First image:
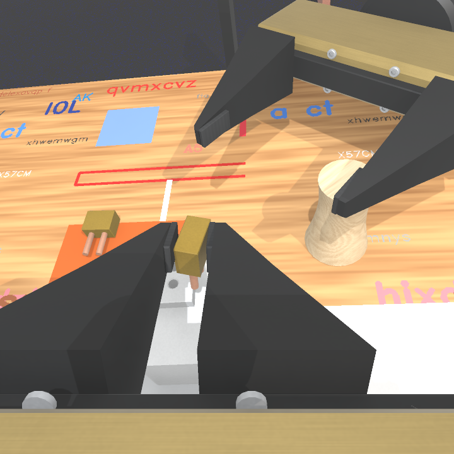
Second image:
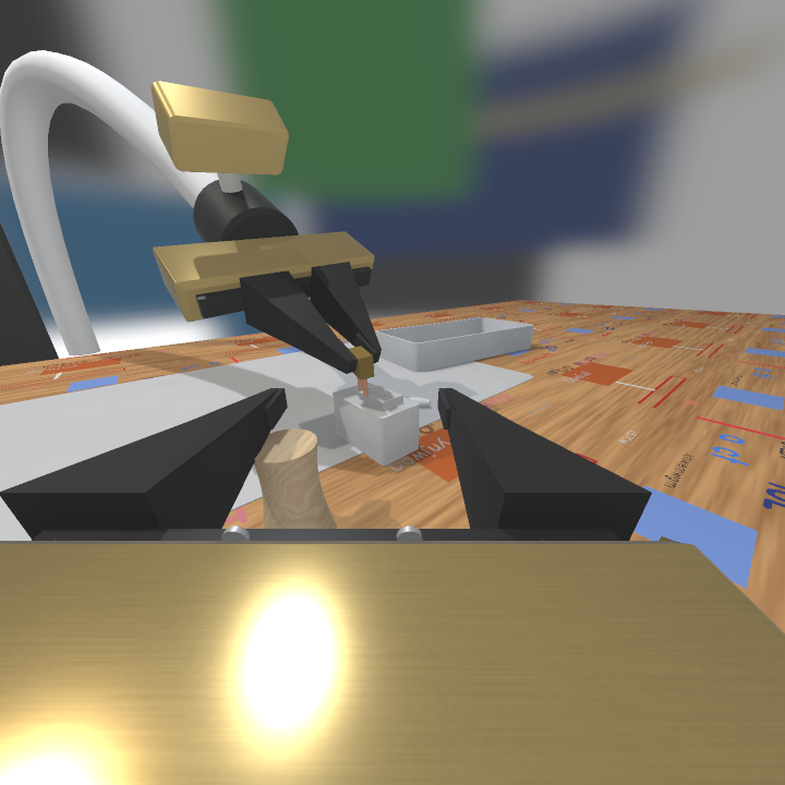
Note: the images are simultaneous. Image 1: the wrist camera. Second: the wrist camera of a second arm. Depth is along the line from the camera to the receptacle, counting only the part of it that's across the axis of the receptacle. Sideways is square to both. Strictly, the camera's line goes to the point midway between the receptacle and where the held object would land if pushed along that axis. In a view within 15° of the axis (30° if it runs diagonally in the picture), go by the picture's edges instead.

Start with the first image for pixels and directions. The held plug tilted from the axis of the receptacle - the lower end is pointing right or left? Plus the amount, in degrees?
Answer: Left, 9°
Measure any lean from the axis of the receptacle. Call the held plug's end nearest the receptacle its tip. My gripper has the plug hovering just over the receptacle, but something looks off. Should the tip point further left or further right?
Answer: Further right.
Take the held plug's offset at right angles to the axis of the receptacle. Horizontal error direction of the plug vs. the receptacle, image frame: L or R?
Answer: R
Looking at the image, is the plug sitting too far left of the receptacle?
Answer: No
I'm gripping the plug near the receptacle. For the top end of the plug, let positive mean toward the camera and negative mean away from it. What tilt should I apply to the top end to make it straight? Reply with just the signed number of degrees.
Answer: 4
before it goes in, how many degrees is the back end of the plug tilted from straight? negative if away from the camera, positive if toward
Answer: -4°
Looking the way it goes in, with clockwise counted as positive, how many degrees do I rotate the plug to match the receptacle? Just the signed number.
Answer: -13
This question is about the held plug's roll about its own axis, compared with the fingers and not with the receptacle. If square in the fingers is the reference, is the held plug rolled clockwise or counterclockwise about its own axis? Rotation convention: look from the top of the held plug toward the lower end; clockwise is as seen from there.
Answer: Clockwise
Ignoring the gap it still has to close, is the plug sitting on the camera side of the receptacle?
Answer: Yes
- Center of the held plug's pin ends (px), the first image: (197,278)
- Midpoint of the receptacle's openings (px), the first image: (173,274)
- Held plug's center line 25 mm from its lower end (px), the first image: (192,238)
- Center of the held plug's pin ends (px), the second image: (363,392)
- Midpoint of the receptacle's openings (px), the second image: (380,393)
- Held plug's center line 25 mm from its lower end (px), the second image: (360,356)
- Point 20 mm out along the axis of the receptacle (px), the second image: (379,362)
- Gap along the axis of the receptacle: 2.3 mm
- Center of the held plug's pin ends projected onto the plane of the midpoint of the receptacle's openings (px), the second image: (363,395)
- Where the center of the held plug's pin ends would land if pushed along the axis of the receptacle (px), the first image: (198,280)
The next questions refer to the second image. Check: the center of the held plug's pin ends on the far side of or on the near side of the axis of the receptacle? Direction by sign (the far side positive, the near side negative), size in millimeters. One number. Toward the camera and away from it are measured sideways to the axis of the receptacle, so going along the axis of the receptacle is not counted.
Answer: -3.5
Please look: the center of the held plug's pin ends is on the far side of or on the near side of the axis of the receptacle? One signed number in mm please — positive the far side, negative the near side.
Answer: -3.5
